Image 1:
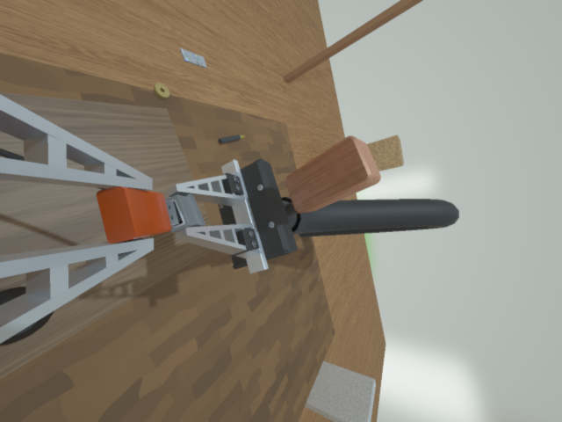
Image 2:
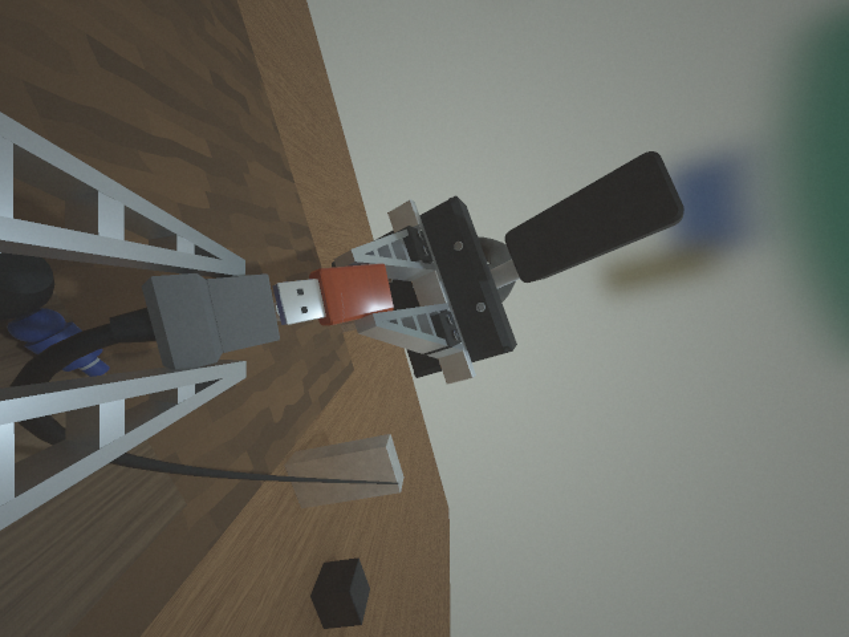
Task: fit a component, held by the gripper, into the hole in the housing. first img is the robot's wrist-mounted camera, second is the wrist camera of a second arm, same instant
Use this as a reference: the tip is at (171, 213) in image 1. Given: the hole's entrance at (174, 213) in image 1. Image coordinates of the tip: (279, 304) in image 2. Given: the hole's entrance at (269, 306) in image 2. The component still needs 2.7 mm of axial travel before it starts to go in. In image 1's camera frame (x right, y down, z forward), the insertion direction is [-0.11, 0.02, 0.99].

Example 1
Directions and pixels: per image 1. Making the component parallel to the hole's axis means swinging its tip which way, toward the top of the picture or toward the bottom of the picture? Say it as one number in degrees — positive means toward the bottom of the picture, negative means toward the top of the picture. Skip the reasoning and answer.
+1
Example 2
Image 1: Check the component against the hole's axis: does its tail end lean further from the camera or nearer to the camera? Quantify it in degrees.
2 degrees further
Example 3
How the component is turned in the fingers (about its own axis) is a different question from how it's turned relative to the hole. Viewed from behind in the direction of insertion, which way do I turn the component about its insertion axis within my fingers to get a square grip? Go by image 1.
Clockwise
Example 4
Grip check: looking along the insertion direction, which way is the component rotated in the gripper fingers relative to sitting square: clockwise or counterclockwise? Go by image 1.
Counterclockwise
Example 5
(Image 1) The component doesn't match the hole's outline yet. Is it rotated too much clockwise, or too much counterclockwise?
It's rotated too much clockwise.
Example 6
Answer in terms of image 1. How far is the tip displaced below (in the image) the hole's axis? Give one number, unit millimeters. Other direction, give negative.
-0.1
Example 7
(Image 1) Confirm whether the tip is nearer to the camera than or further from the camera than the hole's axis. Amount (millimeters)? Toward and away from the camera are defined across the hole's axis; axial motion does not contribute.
0.0 mm
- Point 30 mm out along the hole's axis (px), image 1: (138, 213)
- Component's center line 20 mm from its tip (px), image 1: (147, 214)
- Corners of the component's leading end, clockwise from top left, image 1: (164, 203), (173, 201), (179, 223), (170, 226)
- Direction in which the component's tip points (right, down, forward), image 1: [-0.07, 0.01, 1.00]
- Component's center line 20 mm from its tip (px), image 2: (342, 294)
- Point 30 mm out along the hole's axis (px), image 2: (363, 291)
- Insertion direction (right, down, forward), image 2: [-0.73, 0.19, -0.66]
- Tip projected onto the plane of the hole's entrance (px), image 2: (269, 306)
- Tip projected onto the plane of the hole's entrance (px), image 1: (174, 213)
